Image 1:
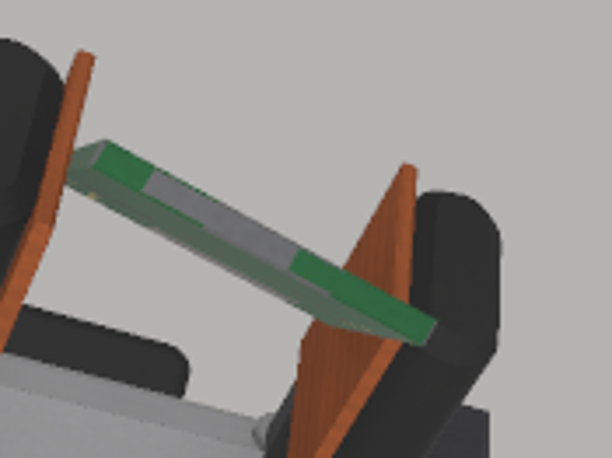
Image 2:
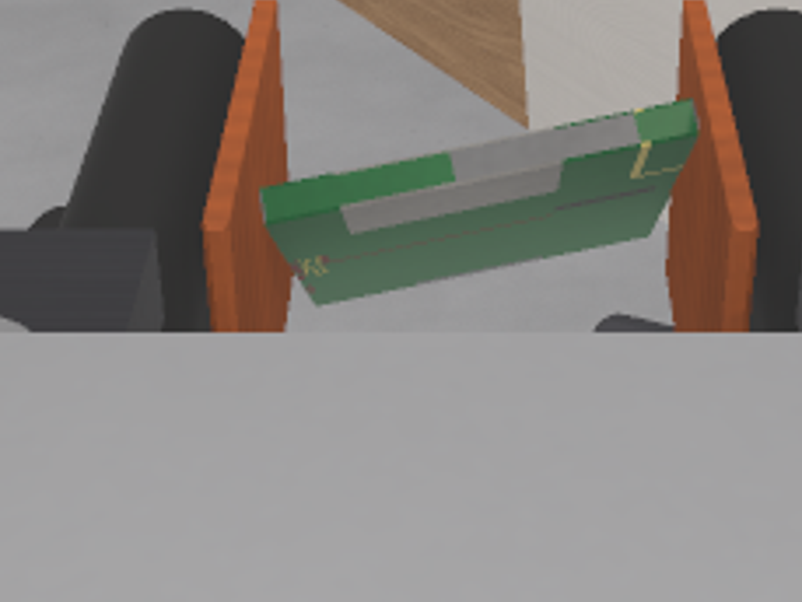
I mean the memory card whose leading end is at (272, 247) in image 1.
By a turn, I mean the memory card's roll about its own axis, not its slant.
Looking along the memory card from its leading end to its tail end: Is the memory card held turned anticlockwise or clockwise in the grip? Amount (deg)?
Clockwise, 12 deg
